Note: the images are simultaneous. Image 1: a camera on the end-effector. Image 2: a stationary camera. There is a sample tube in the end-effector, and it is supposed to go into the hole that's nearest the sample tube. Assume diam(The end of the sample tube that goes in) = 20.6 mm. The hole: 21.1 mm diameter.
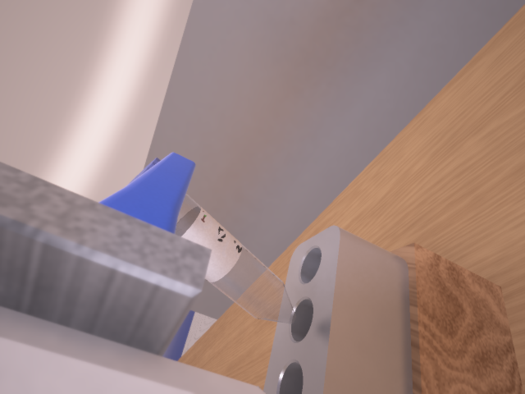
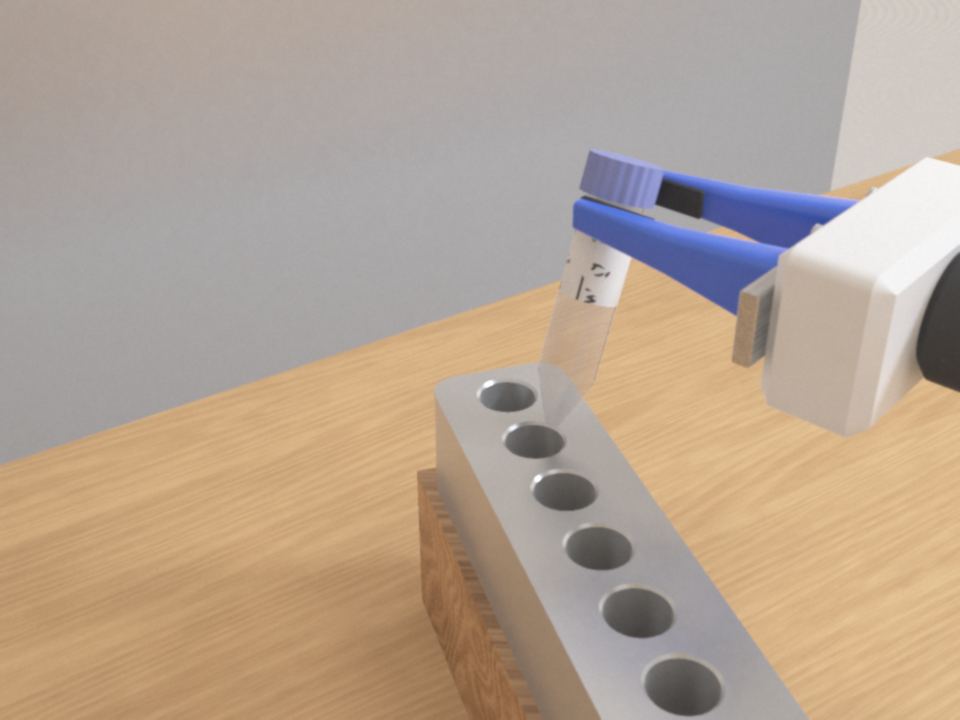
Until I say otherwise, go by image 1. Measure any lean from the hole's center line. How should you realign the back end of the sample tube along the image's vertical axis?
Tilt it down

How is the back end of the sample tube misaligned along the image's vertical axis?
Tilted up

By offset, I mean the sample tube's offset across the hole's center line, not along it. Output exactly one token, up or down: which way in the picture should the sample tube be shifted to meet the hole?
up

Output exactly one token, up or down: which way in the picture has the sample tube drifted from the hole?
down

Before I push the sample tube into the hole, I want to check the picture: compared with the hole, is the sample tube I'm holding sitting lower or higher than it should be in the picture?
lower

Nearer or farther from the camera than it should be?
nearer

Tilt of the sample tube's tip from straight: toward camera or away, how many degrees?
Away, 15.5°

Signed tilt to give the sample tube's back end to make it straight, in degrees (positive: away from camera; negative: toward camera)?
+15.5°

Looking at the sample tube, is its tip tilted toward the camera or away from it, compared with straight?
away
